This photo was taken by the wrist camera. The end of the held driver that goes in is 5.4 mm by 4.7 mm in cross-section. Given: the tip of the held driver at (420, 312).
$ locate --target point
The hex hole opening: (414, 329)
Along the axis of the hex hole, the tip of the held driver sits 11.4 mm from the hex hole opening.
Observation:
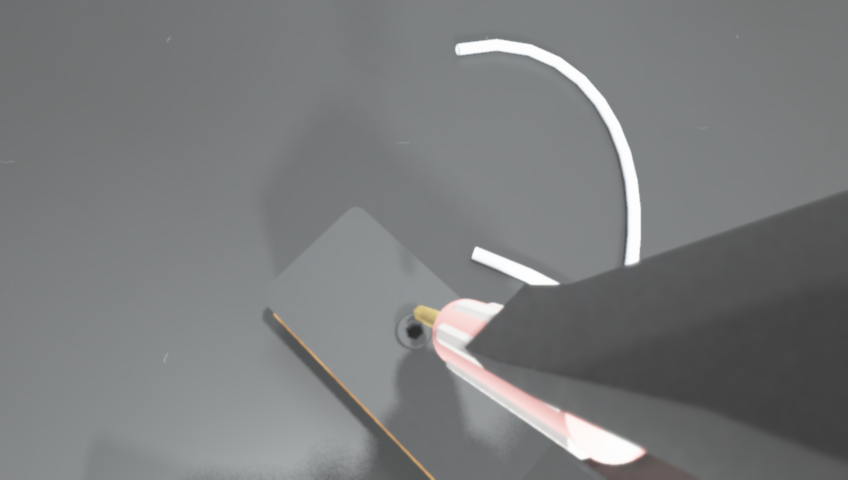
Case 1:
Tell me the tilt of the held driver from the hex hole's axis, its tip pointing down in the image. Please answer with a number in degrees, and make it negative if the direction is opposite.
-18.8

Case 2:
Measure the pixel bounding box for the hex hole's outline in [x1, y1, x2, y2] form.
[406, 322, 422, 337]

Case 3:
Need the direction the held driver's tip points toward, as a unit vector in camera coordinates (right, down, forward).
[-0.26, 0.00, 0.97]

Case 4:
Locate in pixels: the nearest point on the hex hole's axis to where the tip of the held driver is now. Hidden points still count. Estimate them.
(411, 323)

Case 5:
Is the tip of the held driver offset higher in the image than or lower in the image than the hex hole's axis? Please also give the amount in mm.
Higher, 3.5 mm

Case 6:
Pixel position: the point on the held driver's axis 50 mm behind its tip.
(469, 335)

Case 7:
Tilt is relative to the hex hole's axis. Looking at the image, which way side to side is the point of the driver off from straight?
Left

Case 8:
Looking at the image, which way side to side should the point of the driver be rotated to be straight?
Right

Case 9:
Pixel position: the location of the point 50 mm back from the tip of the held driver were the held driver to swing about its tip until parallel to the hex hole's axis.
(409, 270)

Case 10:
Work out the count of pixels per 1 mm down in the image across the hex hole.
2.8

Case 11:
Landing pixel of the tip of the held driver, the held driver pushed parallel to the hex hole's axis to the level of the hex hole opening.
(422, 320)

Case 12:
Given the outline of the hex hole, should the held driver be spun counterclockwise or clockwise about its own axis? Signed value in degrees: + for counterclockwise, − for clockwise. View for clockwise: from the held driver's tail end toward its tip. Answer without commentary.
0.3

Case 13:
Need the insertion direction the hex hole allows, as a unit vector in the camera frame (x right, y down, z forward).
[0.05, 0.33, 0.94]

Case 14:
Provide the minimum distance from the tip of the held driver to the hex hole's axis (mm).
4.6 mm
